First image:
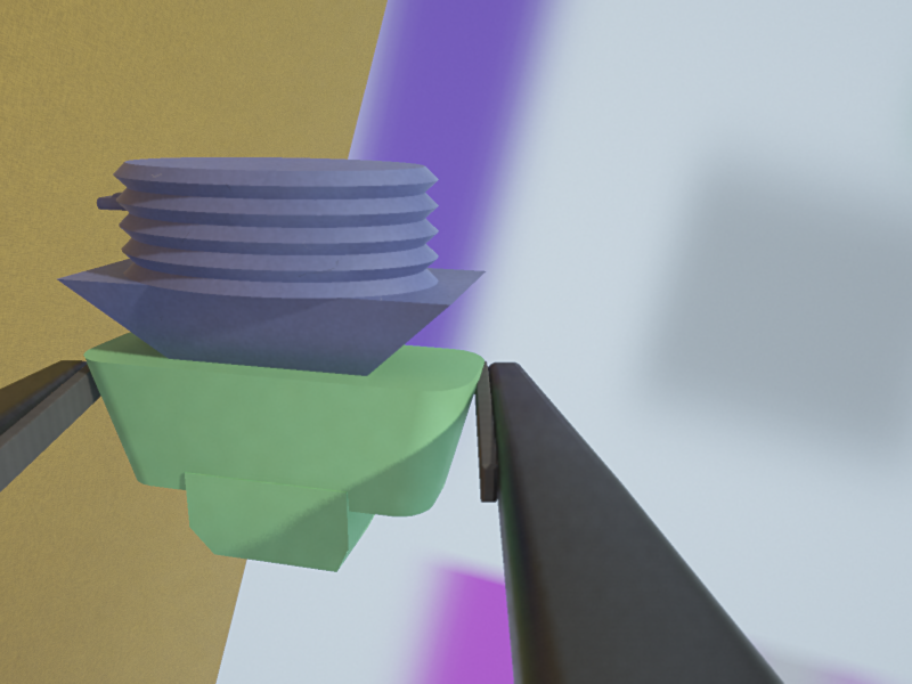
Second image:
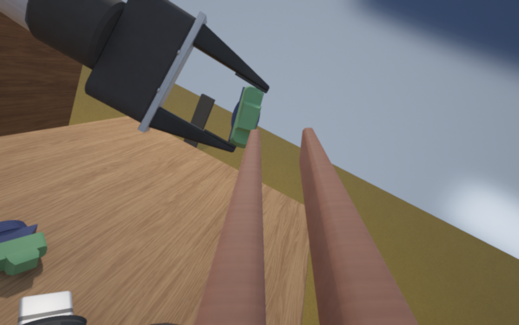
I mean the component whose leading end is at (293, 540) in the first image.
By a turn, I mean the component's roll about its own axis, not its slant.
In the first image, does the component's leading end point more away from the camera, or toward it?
away

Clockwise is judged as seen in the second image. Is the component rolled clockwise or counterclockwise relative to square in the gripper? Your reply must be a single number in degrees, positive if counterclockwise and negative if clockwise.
14

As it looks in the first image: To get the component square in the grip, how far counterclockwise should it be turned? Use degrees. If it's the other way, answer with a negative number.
14

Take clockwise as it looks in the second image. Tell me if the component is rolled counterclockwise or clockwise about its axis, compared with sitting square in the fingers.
counterclockwise
